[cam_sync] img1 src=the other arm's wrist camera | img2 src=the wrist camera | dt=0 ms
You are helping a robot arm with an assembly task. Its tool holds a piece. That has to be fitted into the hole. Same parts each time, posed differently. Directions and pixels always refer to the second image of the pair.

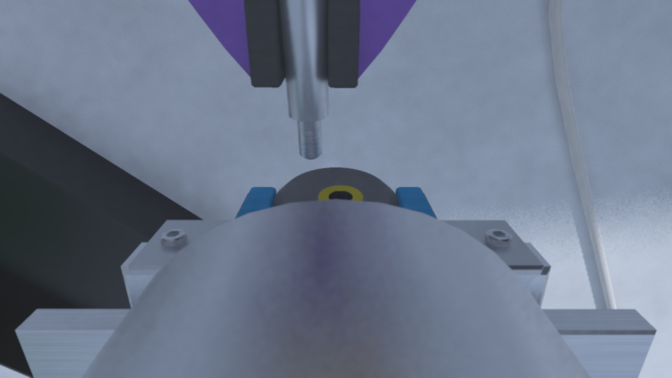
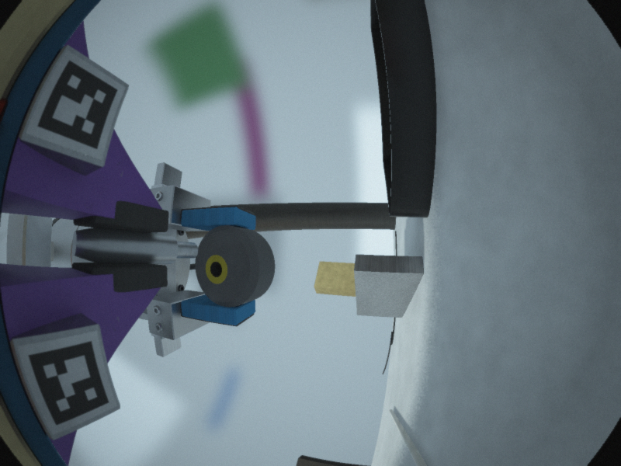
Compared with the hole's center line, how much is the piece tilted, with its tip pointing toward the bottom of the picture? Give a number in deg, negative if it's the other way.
+1
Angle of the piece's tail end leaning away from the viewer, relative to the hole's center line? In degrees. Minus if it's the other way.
+4
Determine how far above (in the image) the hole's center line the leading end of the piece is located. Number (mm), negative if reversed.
+7.2
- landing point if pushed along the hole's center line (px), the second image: (215, 251)
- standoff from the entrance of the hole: 11.9 mm

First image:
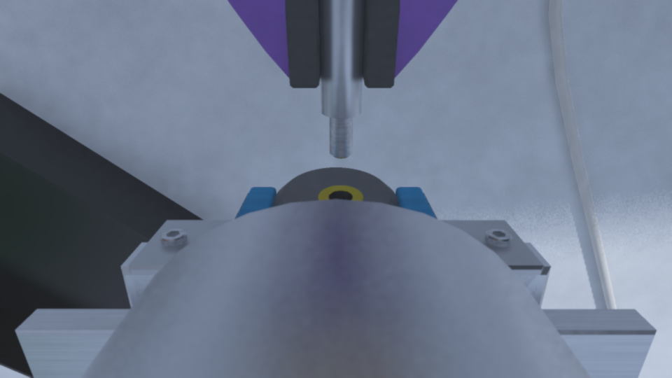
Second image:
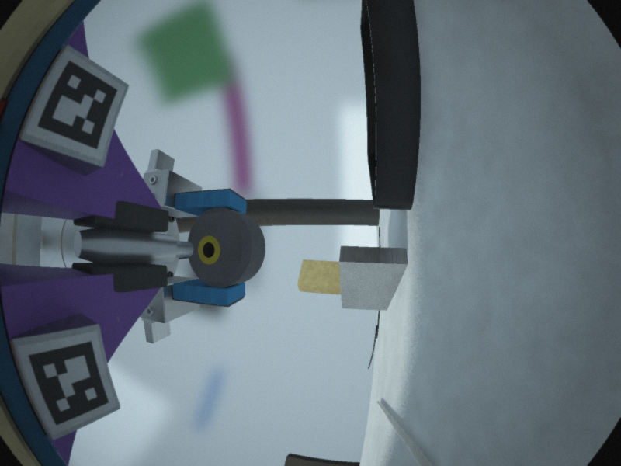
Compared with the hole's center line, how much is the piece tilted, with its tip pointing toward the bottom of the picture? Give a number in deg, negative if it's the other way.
0
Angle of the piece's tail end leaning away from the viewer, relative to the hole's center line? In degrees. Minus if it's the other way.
0
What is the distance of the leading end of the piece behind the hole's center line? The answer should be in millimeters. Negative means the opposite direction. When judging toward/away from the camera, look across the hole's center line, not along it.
0.0
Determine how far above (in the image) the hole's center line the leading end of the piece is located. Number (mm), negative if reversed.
0.0
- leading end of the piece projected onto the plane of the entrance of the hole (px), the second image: (208, 250)
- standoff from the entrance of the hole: 11.9 mm

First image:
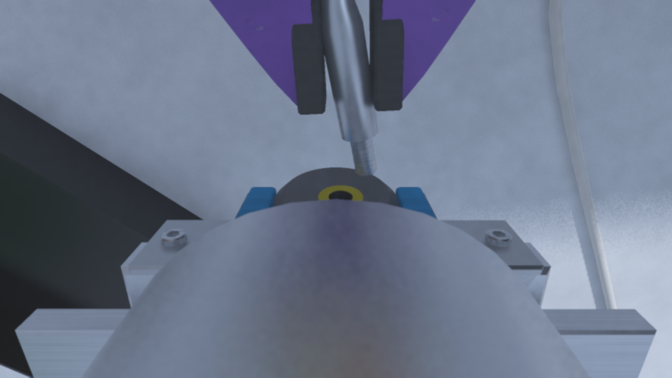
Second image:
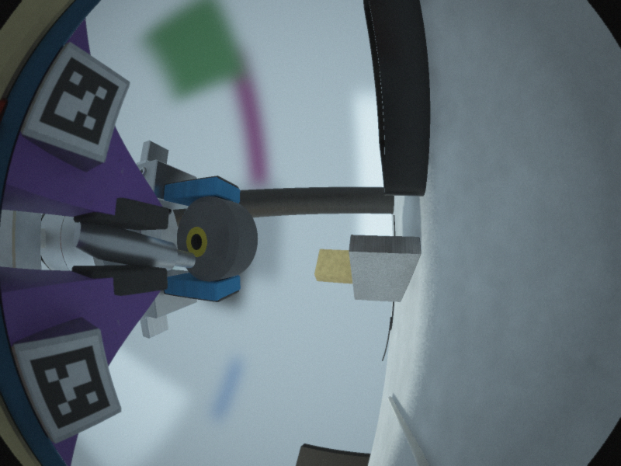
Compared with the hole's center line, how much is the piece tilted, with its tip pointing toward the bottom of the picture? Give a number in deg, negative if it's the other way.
+11
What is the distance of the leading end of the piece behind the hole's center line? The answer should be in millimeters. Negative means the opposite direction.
-2.5
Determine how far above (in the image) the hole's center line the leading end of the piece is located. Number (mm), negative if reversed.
-6.8
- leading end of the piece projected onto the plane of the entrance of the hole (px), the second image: (201, 259)
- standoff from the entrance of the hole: 5.5 mm

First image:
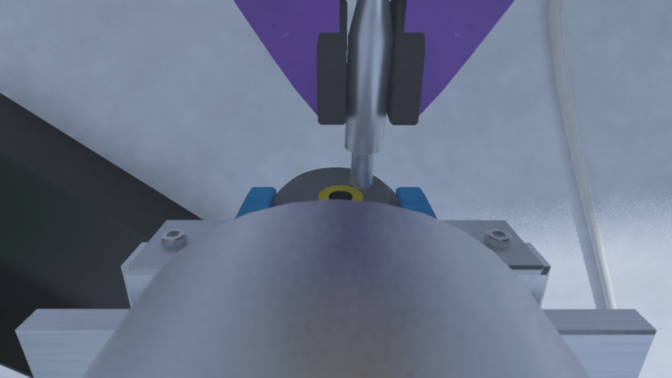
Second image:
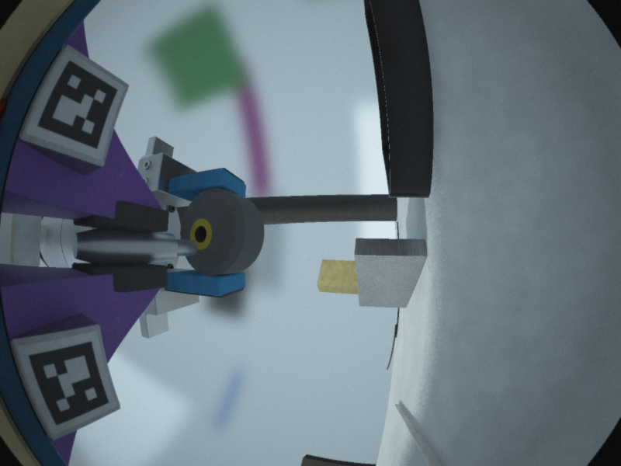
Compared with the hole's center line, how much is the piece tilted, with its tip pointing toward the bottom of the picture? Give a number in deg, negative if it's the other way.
-1
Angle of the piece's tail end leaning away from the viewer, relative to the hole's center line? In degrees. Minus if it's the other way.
+1
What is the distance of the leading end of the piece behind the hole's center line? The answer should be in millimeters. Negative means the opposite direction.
-0.2
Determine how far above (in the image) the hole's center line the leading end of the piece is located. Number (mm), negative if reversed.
-5.0
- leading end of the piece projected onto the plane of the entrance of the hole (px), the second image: (200, 248)
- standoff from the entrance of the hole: 3.5 mm
